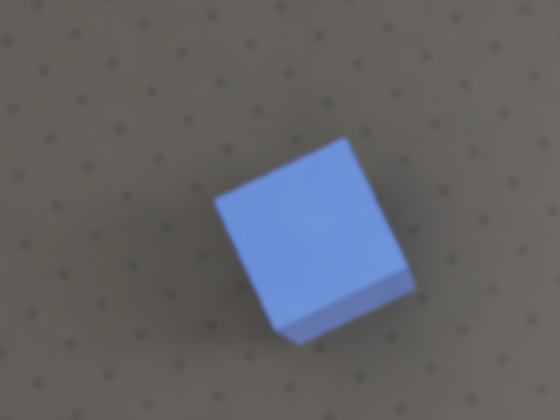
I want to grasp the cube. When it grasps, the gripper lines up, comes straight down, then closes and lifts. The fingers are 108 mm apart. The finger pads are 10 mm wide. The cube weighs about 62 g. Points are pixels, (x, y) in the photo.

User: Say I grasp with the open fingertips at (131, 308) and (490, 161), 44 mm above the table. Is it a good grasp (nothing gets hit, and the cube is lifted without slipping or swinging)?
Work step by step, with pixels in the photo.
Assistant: Way in: clear.
Between the pads: nothing. They close 3 mm short of it.
Answer: No.
